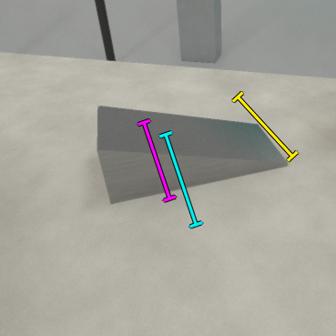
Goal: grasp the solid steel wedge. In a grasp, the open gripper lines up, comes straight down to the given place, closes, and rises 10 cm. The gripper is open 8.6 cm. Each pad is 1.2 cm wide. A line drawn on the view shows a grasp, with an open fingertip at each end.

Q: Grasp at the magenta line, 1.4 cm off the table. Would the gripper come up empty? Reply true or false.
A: false
